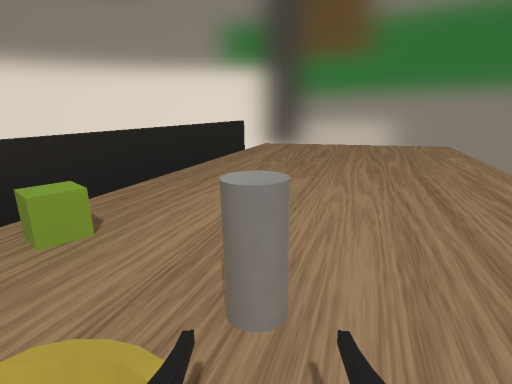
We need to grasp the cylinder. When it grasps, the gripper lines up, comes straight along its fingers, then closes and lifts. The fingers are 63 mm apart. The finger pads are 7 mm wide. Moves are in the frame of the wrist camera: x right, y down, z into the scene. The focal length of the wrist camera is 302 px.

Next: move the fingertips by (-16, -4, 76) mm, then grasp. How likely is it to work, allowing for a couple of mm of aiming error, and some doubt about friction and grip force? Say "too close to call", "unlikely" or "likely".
unlikely
